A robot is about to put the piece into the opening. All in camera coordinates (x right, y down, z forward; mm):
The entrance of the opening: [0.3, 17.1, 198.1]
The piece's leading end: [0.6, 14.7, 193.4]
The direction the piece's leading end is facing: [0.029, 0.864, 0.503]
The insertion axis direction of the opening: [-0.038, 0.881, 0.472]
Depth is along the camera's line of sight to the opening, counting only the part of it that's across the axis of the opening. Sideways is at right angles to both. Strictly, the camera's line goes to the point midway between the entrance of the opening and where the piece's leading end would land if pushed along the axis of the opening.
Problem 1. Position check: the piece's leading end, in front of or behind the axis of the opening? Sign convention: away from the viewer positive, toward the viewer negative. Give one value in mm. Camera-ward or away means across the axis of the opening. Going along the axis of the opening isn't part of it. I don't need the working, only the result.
-3
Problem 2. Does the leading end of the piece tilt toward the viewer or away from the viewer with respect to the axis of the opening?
away
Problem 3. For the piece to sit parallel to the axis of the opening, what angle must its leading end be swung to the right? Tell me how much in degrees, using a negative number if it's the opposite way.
-3.8
